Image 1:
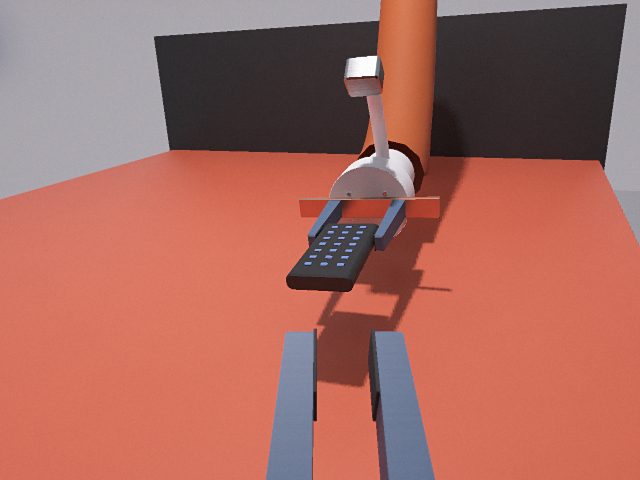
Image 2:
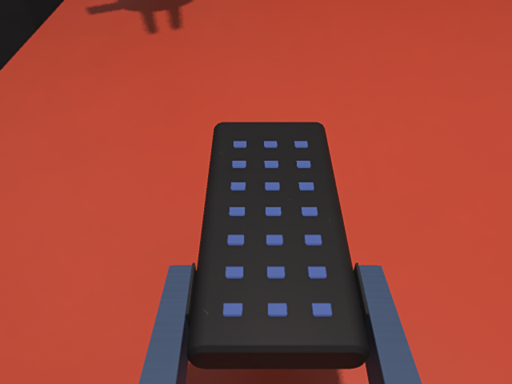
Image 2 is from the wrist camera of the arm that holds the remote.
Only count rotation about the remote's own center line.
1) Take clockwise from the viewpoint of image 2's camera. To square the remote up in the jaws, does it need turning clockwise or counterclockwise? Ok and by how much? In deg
0.0°
